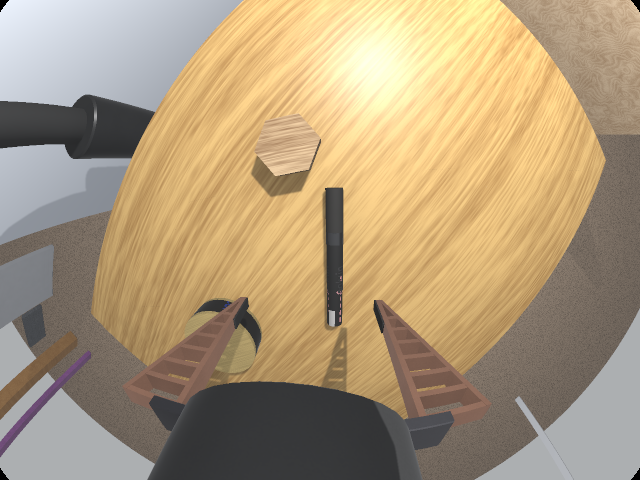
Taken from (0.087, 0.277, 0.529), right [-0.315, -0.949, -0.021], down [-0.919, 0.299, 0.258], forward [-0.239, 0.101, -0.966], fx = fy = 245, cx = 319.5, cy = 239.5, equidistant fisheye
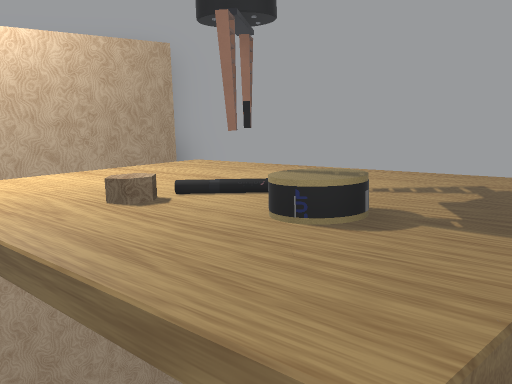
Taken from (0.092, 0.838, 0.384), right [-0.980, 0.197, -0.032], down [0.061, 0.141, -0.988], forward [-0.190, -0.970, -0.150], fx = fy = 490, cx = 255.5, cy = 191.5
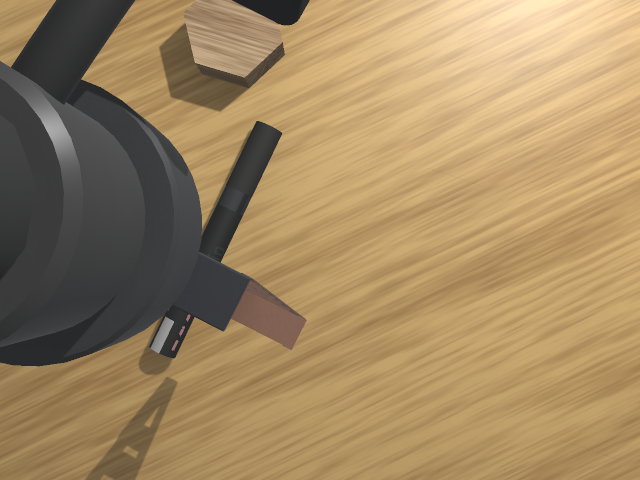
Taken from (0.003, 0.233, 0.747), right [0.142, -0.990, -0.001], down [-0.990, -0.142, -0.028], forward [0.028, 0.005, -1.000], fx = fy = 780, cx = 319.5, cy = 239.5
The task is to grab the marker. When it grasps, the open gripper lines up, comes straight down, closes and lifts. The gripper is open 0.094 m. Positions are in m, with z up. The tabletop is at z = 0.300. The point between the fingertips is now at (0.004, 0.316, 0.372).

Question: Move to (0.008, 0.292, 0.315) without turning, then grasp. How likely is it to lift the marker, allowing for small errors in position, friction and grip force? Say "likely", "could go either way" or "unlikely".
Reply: unlikely

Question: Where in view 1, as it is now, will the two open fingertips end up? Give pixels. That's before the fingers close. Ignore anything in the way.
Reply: (286, 263) and (385, 264)

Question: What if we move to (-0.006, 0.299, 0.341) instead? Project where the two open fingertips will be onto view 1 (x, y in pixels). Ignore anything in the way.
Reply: (280, 290) and (388, 290)

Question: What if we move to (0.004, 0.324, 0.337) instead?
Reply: (251, 285) and (357, 287)

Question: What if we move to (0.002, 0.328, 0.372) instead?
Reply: (236, 307) and (358, 311)

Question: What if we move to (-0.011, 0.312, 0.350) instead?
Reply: (266, 303) and (377, 305)

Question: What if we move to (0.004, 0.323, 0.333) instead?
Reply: (253, 282) and (357, 284)

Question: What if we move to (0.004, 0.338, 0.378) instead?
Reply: (221, 311) and (345, 317)

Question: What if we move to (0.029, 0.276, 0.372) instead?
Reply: (284, 258) and (417, 258)
